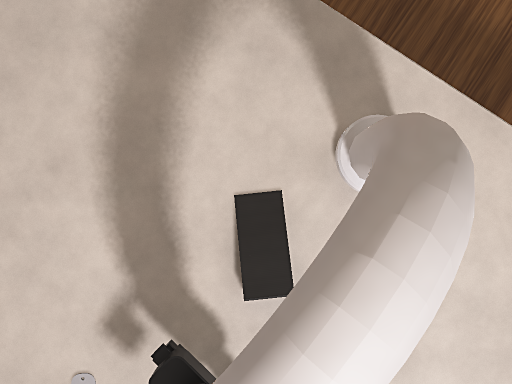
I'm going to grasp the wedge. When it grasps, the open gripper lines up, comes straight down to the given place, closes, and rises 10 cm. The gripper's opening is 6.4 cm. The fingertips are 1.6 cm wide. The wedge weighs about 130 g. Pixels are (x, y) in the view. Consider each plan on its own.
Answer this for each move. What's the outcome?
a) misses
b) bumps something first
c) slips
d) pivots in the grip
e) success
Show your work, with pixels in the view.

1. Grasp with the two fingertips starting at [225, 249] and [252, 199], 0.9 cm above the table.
Way in: clear.
The fingers overlap it by 1.2 cm from their tips.
They meet a corner or a slope.
That's too steep for friction to hold.
Answer: c

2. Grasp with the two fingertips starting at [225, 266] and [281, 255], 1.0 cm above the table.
Way in: a finger hits the wedge at [284, 264].
Answer: b
